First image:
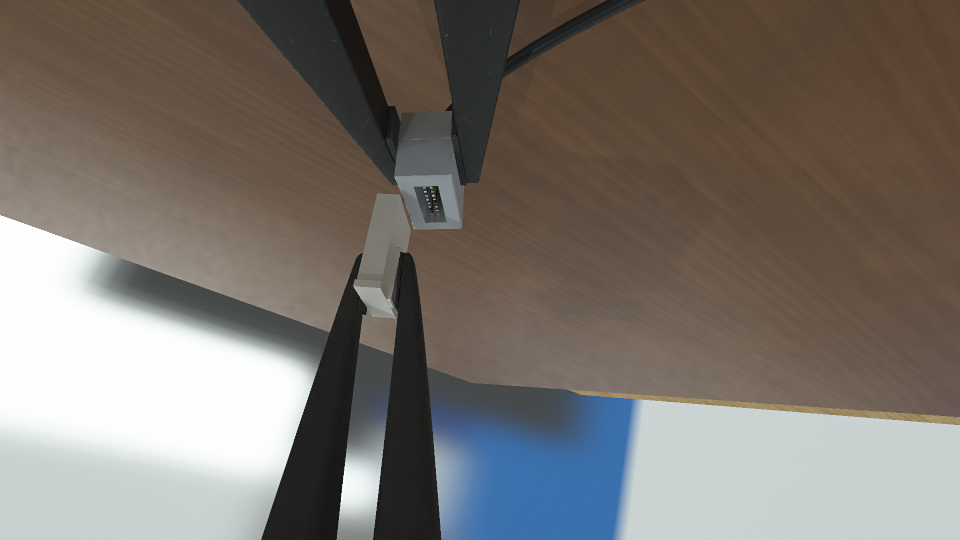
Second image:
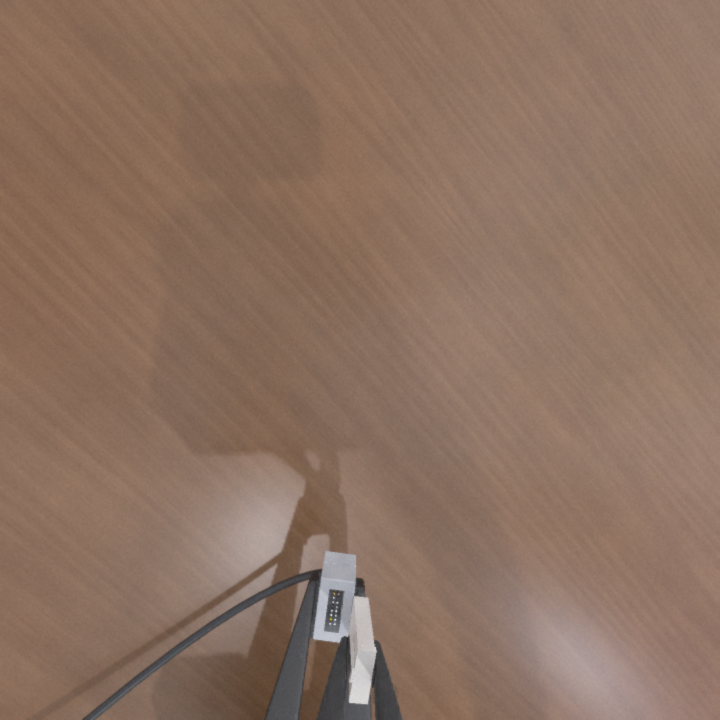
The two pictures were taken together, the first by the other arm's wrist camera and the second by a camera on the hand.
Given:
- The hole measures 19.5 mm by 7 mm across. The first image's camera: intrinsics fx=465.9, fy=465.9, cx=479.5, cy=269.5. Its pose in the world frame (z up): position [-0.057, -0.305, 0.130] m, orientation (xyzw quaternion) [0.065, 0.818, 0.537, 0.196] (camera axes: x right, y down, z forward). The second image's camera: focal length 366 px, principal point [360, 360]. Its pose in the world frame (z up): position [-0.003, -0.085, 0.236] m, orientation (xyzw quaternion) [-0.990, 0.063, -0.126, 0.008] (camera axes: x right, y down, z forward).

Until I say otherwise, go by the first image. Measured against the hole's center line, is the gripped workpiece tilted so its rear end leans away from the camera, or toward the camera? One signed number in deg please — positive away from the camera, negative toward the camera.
-1
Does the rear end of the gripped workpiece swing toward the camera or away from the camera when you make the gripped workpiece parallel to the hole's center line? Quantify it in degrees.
away, 1°
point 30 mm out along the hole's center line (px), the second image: [328, 665]
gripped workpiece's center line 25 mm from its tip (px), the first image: [379, 287]
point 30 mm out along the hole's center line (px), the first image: [424, 297]
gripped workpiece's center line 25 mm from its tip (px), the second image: [361, 665]
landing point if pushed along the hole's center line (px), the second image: [357, 613]
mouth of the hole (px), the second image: [334, 611]
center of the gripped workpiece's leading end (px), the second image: [357, 616]
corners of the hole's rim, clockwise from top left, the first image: [413, 186], [438, 186], [446, 222], [425, 222]
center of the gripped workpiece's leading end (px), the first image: [395, 212]
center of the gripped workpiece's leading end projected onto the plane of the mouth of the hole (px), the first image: [395, 206]
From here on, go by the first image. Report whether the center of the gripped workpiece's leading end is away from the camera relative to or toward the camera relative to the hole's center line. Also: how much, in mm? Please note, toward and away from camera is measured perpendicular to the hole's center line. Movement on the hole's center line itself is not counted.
away, 3 mm
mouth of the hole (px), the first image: [431, 205]
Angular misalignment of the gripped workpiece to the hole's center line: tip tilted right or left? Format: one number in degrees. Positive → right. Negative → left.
5
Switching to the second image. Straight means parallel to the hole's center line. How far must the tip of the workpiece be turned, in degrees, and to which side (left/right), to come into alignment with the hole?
4 degrees, right
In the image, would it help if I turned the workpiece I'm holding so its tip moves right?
Yes
